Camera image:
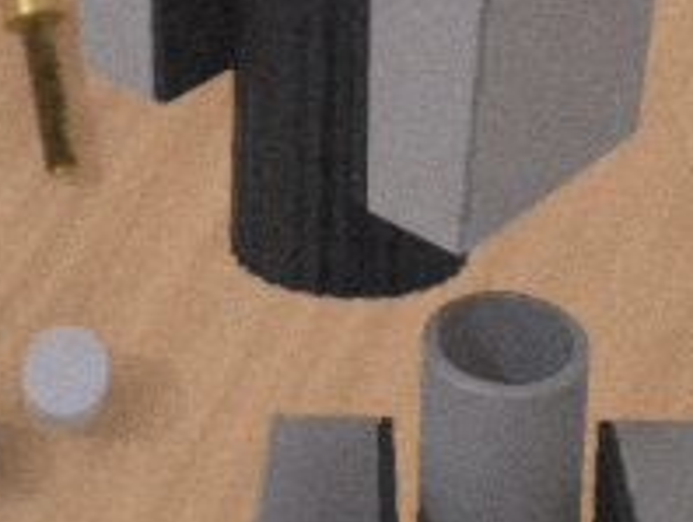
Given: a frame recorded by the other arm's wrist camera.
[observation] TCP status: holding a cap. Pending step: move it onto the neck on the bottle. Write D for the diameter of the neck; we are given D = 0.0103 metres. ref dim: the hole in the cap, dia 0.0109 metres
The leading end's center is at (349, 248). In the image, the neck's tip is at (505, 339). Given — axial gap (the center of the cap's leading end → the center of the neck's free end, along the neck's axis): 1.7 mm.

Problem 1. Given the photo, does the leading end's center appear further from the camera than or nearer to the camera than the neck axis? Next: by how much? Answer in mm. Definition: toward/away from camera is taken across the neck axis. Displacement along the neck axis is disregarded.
6.2 mm further
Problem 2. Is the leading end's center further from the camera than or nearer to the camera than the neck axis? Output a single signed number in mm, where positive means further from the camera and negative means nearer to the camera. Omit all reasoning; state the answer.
6.2
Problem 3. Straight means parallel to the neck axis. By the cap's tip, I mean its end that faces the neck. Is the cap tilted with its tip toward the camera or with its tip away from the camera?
It's tilted 12° with its tip toward the camera.
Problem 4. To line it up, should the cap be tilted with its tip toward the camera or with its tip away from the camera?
Tilt it 12° with its tip away from the camera.
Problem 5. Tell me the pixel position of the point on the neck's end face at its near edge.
(507, 395)
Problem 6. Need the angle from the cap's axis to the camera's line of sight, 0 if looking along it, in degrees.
67
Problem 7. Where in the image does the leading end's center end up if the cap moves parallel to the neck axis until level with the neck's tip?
(348, 270)
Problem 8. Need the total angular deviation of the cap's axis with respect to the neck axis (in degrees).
12
